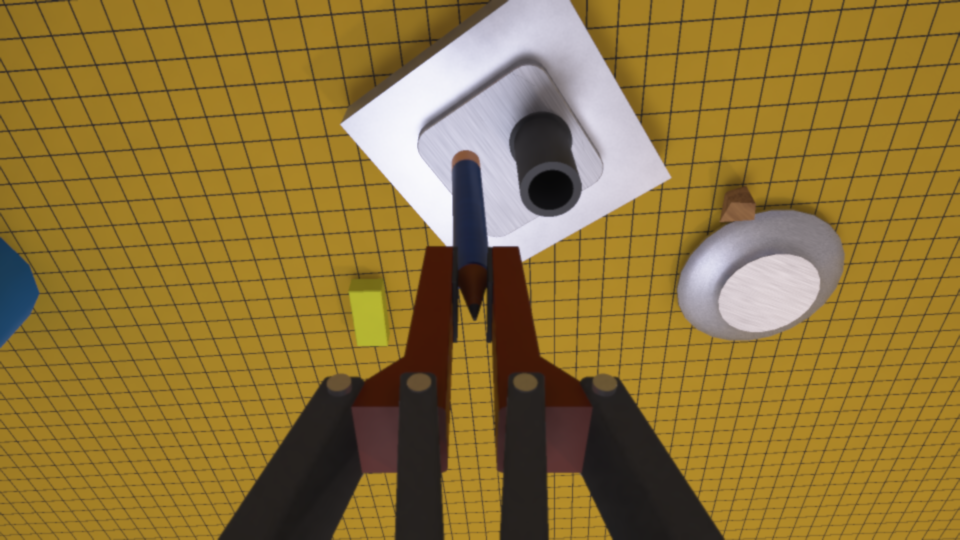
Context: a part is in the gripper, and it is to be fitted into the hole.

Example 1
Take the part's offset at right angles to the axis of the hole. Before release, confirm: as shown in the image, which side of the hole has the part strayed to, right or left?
Left

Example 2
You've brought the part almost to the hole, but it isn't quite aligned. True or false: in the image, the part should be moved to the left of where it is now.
False

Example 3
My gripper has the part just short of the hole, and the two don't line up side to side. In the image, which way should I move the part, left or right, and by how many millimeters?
Right, 30.7 mm

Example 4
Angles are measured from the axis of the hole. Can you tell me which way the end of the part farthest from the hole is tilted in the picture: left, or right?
Right

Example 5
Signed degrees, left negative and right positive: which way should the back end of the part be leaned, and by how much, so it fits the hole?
-2°

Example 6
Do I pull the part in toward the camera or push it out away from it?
Push it out away from the camera, 18.8 mm.

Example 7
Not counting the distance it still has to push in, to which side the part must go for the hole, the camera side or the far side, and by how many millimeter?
To the far side, 18.8 mm.

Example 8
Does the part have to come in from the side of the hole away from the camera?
No
